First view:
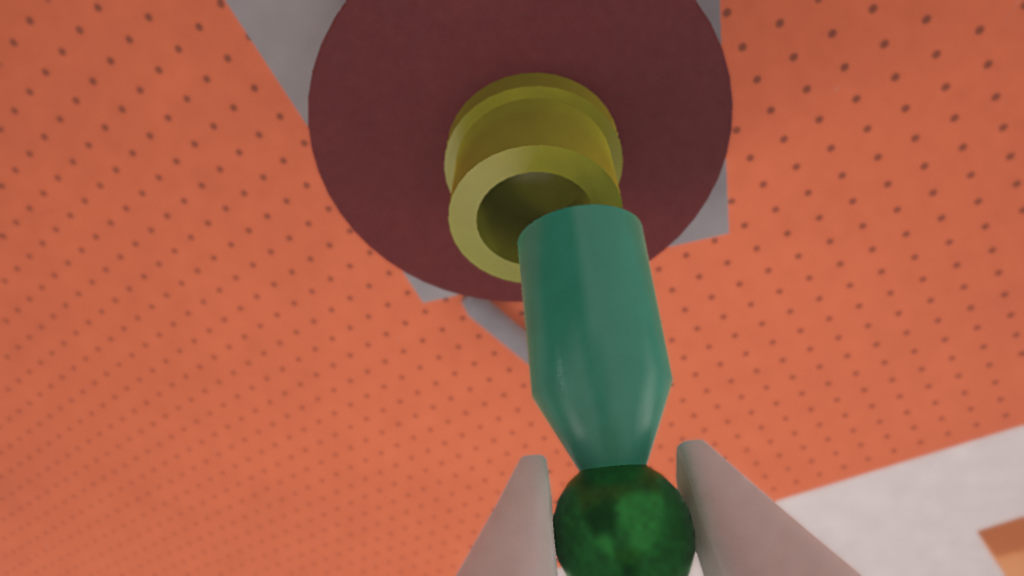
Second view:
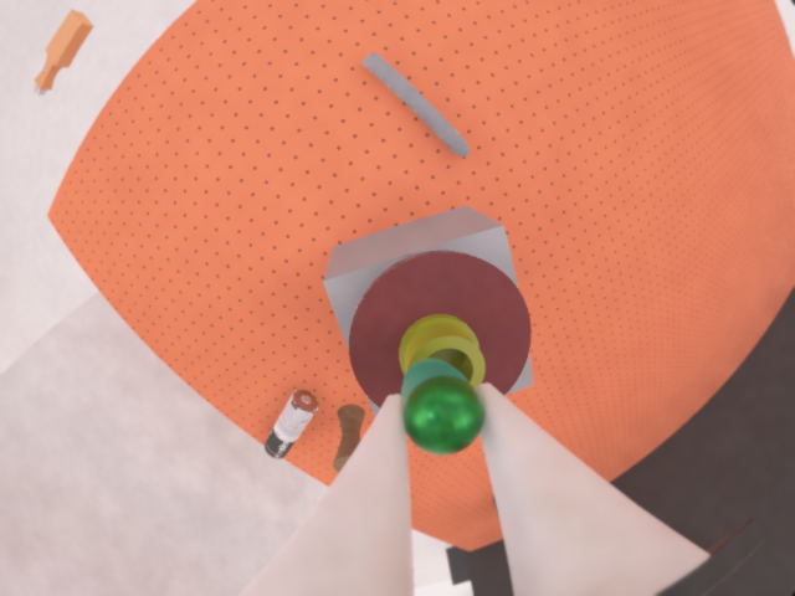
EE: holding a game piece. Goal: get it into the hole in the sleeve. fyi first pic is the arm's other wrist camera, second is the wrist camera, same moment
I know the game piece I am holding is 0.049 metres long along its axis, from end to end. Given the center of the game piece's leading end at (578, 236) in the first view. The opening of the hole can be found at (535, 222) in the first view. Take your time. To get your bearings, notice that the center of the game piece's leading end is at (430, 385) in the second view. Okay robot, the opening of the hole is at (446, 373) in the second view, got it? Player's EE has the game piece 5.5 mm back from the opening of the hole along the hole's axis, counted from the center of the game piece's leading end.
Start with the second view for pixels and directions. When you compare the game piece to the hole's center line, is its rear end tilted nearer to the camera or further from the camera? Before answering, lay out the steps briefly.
If it were straight, the game piece would be seen about 30° from end-on
It's seen about 10° from end-on
Its rear end leans 30 - 10 = 20° nearer to the camera, so its leading end points further from the camera
=> Nearer
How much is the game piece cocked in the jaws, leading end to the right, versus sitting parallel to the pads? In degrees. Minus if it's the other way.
0
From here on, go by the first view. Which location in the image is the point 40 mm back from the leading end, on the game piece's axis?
(620, 523)
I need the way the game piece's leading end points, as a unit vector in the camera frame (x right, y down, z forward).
[-0.08, -0.91, 0.40]
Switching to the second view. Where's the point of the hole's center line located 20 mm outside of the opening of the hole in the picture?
(458, 403)
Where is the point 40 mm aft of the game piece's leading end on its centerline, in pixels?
(443, 414)
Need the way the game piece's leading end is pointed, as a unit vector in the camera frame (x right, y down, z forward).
[0.09, 0.12, 0.99]
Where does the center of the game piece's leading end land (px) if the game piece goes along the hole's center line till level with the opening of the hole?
(428, 378)
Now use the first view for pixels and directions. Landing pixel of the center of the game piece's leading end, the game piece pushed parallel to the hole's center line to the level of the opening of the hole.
(575, 214)
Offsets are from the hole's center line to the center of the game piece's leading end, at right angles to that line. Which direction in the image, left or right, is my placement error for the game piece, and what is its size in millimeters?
Right, 6.6 mm
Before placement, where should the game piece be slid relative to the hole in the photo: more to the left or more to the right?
It should be slid more to the left.
